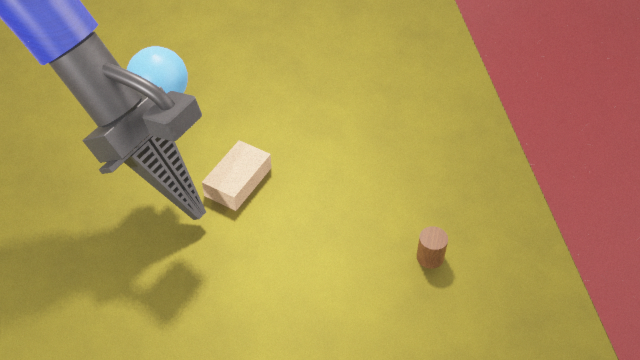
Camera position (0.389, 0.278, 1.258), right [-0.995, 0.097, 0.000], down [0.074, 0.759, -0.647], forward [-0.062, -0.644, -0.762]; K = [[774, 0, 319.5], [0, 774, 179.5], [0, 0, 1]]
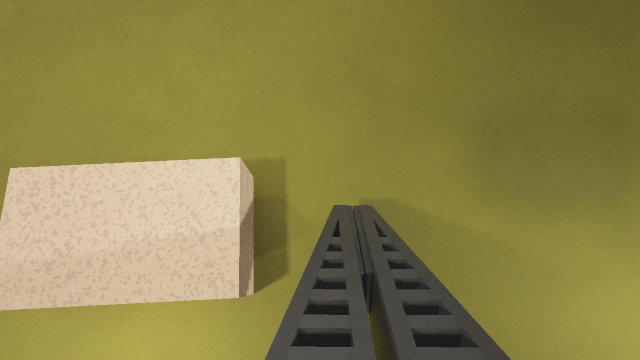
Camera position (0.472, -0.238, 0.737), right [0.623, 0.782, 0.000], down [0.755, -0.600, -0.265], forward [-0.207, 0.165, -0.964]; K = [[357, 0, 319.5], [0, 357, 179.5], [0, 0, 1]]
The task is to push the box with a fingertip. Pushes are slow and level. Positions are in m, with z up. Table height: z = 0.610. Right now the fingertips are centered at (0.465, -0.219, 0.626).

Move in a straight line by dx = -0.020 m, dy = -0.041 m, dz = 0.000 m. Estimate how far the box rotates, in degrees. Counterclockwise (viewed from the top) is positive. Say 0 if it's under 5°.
-14

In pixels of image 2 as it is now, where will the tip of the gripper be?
(206, 254)

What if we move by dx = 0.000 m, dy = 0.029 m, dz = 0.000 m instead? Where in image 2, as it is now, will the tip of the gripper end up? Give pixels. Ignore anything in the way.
(420, 166)
